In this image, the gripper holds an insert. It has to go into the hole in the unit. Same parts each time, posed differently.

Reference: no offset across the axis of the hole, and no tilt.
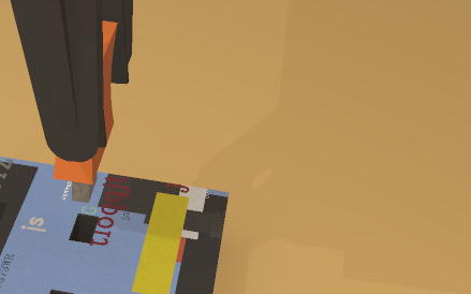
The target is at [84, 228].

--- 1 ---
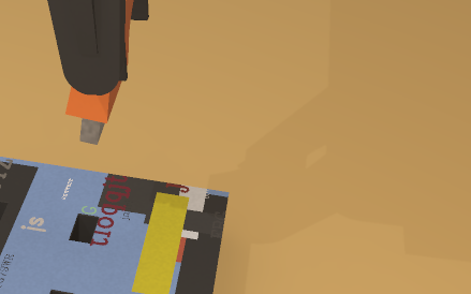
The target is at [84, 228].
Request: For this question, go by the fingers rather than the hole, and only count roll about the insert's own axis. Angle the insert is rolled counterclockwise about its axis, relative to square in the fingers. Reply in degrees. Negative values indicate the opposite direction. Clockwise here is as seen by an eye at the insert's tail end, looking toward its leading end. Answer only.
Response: 0
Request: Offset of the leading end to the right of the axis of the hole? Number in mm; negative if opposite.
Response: 2
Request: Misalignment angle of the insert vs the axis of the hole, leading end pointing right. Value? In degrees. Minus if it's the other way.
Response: -5
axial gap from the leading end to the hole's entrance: 25 mm

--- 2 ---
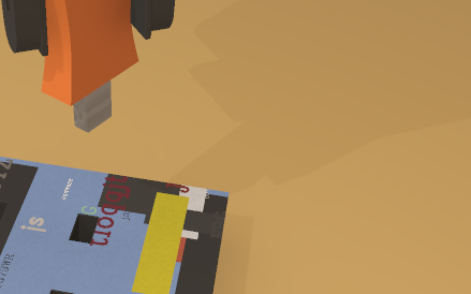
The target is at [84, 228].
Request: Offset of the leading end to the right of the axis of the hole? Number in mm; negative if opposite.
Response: 2
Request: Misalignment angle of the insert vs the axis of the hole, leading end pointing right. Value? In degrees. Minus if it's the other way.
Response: 3
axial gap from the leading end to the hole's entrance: 23 mm

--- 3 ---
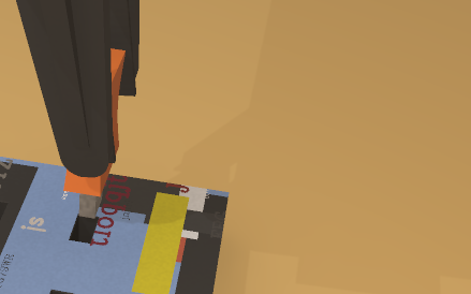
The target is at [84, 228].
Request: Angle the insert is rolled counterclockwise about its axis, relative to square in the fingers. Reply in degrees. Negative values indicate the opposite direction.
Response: 0
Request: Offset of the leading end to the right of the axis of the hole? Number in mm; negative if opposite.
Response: 1
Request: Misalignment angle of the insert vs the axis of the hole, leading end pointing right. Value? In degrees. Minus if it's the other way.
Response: -2
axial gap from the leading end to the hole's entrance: 1 mm
